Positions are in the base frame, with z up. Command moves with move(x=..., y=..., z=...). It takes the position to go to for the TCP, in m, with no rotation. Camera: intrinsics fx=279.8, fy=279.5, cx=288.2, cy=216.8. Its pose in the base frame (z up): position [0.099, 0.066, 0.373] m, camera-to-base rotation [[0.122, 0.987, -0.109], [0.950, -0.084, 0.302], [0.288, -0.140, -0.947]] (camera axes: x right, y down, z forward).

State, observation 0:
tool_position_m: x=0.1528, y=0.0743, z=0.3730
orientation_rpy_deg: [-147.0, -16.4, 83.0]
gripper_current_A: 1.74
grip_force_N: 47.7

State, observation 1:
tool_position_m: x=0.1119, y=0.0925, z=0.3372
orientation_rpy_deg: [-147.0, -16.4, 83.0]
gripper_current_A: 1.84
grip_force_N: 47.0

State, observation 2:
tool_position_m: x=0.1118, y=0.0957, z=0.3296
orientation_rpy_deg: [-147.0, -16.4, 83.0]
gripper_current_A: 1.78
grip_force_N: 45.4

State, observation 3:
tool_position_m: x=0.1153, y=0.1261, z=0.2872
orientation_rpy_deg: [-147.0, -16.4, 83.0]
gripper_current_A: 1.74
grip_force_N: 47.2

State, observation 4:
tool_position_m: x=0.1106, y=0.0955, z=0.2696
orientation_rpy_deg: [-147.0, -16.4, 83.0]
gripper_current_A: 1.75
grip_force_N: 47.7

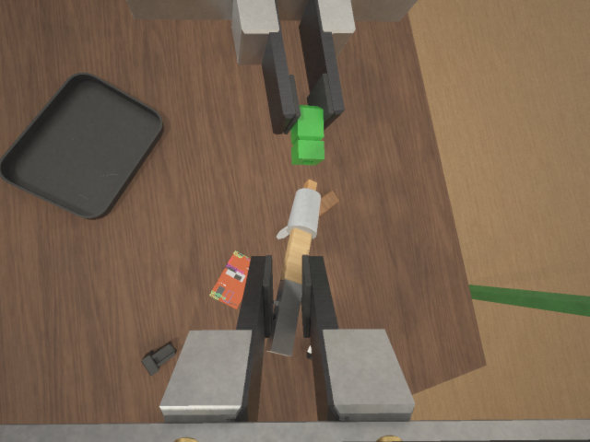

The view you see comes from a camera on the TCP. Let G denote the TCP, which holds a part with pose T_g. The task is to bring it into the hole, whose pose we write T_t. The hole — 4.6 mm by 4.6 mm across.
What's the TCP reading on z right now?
0.2696

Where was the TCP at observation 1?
x=0.1119, y=0.0925, z=0.3372
